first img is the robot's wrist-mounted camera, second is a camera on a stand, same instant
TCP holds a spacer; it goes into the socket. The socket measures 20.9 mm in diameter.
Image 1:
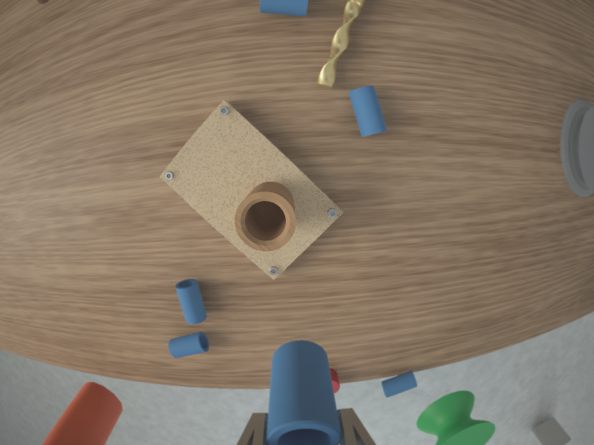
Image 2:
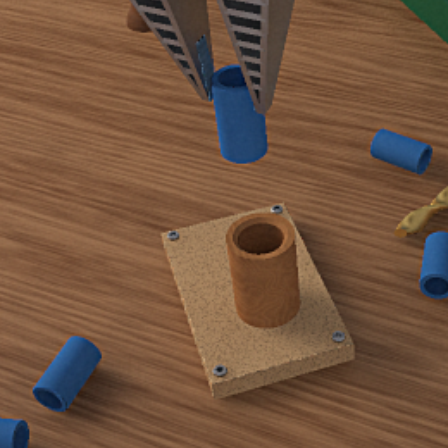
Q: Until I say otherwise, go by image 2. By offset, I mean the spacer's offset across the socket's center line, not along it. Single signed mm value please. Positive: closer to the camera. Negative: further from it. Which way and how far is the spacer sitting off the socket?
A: 30.8
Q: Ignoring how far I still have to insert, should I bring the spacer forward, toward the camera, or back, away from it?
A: I should bring it back.
